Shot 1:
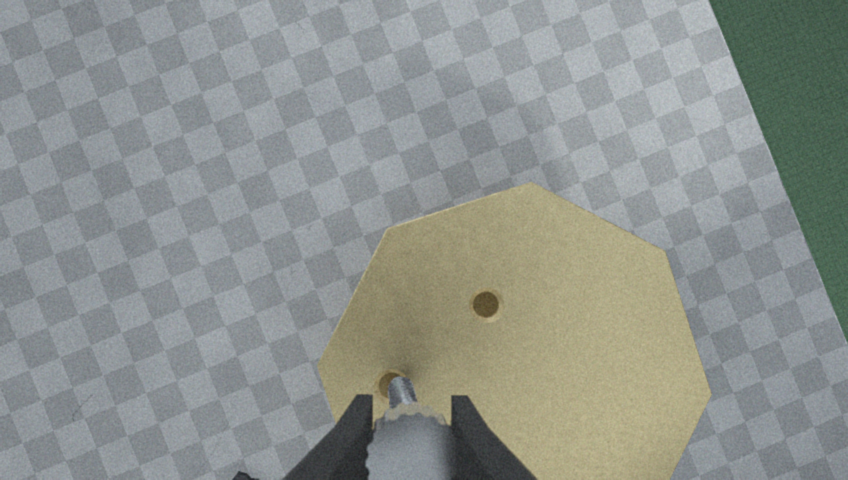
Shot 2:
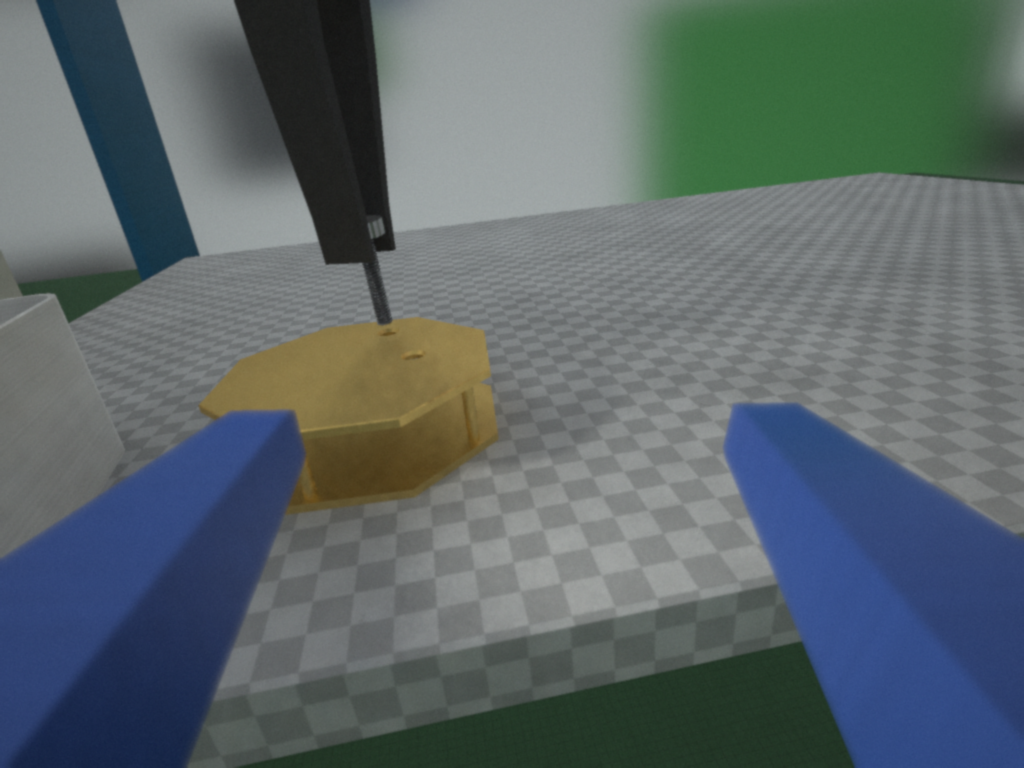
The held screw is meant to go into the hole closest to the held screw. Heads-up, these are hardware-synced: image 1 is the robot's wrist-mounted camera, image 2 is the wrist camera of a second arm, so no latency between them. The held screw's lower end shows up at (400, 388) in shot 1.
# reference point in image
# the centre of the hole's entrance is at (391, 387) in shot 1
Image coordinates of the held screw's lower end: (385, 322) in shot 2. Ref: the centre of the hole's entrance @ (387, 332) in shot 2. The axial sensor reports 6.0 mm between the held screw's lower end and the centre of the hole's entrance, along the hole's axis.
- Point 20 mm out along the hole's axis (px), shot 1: (388, 407)
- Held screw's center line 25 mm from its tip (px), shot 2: (373, 273)
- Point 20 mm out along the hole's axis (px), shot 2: (380, 293)
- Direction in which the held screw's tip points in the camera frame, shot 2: [0.12, 0.87, 0.48]
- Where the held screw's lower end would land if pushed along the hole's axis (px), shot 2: (387, 334)
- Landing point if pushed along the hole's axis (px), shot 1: (401, 383)
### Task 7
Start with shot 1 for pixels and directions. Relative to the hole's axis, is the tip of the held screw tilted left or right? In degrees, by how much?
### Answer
Left, 4 deg
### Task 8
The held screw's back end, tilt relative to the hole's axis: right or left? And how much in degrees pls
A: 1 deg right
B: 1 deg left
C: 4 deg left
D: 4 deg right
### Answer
D
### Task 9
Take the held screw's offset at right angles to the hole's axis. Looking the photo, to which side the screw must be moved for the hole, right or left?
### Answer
Left
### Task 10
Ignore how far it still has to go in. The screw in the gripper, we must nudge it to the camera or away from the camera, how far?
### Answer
Away from the camera, 1.5 mm.
